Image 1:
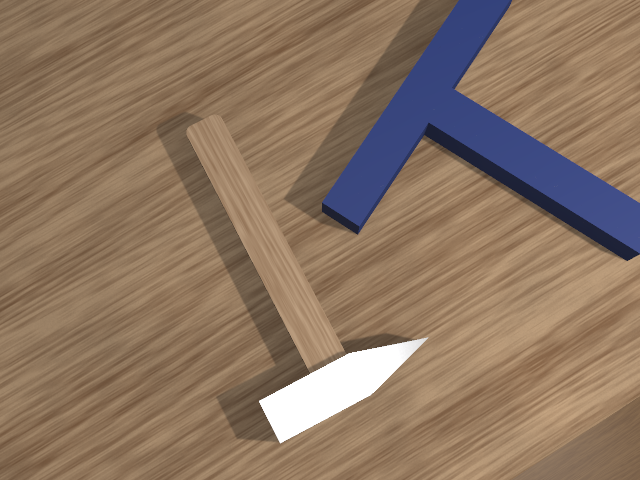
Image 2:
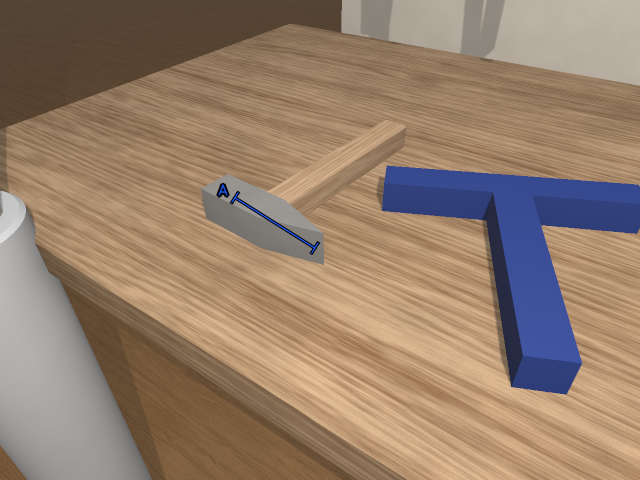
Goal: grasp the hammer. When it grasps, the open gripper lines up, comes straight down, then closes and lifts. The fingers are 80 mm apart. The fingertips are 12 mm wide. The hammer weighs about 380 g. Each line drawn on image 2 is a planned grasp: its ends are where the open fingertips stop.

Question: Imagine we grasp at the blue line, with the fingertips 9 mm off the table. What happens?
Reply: A finger hits the hammer on the way in.
